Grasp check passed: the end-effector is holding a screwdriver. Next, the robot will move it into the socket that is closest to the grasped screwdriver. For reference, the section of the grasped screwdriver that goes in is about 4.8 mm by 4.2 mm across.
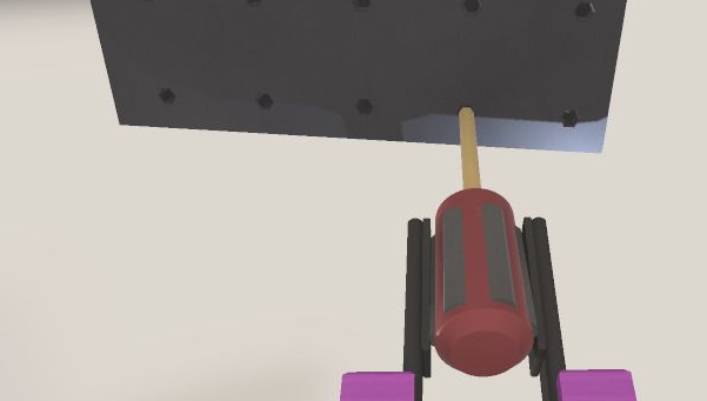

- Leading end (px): [466, 112]
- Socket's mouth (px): [466, 112]
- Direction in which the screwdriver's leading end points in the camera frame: [-0.01, -0.63, 0.78]
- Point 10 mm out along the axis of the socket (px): [464, 122]
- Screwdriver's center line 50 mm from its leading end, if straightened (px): [455, 175]
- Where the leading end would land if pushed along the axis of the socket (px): [466, 110]
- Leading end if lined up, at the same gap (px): [465, 115]

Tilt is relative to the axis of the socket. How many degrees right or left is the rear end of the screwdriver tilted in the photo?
7° right.

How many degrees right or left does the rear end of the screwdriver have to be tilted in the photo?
7° left.

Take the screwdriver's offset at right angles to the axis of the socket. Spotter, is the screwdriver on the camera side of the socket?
Yes

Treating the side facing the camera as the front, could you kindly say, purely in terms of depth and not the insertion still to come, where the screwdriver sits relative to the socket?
In front of it

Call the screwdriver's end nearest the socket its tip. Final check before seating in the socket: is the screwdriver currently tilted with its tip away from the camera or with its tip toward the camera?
It is tilted with its tip 9° toward the camera.

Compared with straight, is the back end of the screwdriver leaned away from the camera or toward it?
Away from the camera
